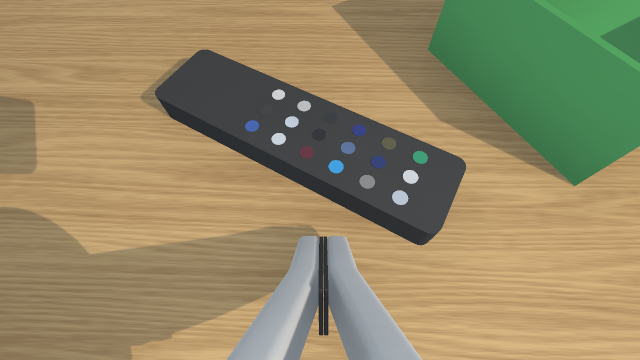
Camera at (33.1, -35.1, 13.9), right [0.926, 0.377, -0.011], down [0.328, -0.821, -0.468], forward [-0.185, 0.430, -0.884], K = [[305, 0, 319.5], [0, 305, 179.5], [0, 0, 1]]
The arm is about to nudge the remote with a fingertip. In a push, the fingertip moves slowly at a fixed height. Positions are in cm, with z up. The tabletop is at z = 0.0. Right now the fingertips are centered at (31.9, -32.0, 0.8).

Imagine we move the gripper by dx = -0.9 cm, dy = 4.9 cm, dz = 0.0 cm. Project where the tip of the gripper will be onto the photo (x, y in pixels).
(343, 158)

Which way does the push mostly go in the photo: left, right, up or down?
up

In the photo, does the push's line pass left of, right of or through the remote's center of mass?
Right of it

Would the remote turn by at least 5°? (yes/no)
yes

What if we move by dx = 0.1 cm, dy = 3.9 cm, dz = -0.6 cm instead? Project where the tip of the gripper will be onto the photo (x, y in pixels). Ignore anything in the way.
(353, 186)

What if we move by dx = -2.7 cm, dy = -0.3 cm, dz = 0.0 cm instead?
(264, 238)

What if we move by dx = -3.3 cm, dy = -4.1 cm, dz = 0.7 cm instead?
(200, 318)
